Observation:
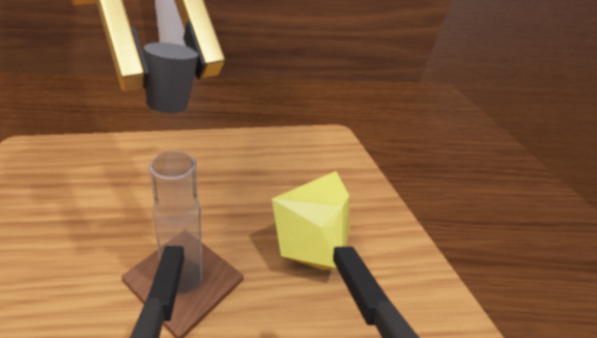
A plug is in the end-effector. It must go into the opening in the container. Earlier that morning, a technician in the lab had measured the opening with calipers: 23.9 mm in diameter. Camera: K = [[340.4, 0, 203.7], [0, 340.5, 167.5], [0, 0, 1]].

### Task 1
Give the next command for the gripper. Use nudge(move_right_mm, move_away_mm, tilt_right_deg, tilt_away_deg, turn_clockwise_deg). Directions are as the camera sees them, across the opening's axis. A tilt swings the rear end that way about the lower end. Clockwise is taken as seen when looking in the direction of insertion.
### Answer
nudge(0.3, 0.9, -9, -3, 0)
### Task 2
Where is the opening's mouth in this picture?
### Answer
[172, 163]
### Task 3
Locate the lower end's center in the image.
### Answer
[166, 104]
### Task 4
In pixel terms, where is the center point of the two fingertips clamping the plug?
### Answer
[174, 76]
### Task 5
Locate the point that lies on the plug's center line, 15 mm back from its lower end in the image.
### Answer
[169, 75]
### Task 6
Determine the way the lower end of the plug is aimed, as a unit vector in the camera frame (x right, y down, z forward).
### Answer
[-0.14, 0.82, 0.55]
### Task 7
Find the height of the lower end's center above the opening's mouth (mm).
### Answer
38.5 mm
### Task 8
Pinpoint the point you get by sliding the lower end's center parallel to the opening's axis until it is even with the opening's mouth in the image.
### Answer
[172, 164]
